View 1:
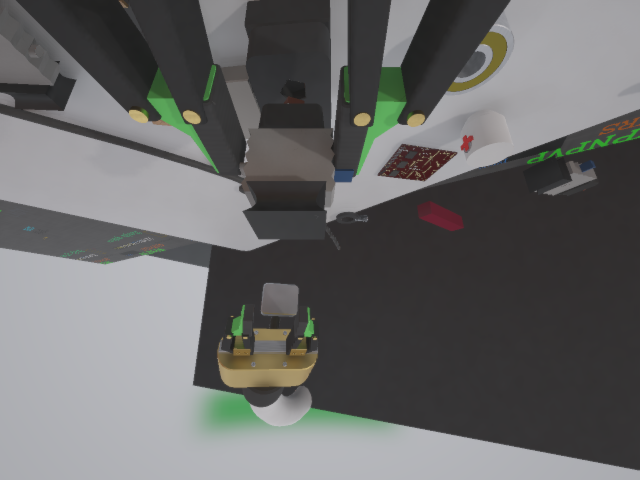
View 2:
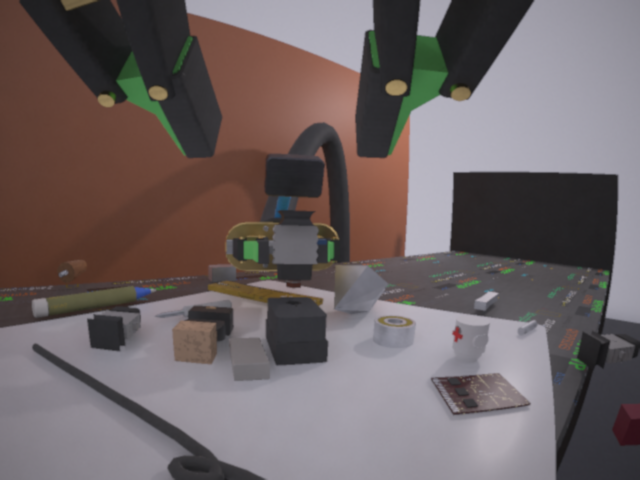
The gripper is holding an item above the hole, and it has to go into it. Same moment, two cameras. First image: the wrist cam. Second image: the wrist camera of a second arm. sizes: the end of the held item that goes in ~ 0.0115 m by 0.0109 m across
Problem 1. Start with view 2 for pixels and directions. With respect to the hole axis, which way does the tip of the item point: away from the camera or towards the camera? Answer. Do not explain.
towards

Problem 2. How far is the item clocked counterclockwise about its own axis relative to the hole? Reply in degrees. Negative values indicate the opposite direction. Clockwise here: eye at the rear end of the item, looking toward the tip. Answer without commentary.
-4

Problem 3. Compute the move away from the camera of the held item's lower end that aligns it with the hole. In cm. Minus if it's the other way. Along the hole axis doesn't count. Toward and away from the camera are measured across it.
-0.22
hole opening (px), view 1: (294, 91)
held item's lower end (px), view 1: (293, 107)
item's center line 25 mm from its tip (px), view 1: (291, 152)
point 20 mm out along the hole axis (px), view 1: (293, 126)
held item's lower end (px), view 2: (294, 287)
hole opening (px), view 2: (293, 302)
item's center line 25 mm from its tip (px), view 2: (294, 254)
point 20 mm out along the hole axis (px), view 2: (294, 277)
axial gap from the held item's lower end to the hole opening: 1.17 cm
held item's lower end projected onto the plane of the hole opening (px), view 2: (293, 301)
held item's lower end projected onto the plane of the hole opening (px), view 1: (294, 87)
